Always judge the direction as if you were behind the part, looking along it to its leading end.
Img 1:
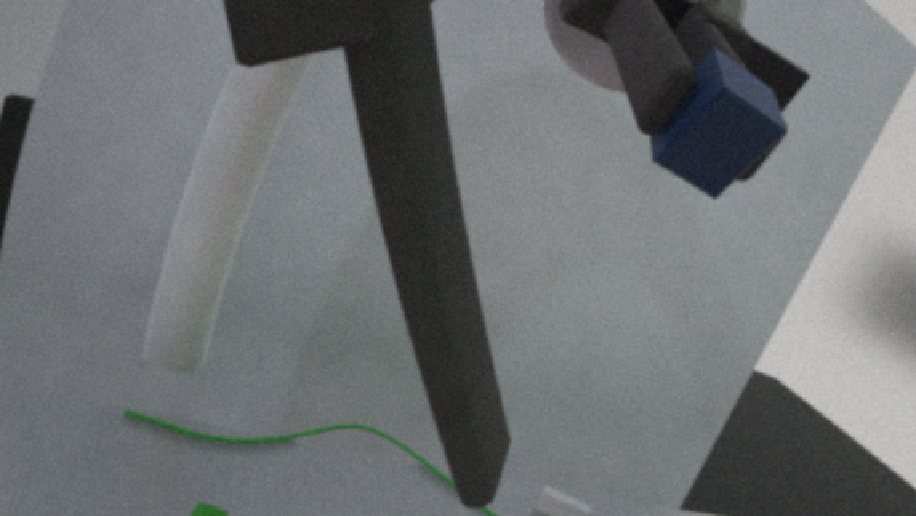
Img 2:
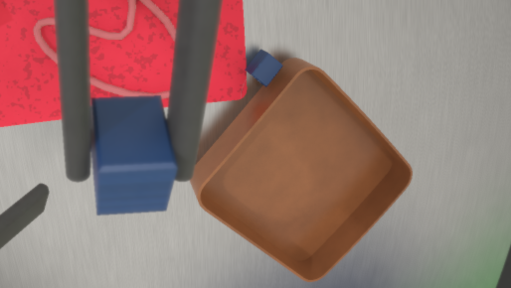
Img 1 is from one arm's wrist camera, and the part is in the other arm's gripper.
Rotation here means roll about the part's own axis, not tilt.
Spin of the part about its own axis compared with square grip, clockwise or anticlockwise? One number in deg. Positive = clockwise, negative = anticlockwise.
-5
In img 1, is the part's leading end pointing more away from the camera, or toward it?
Toward
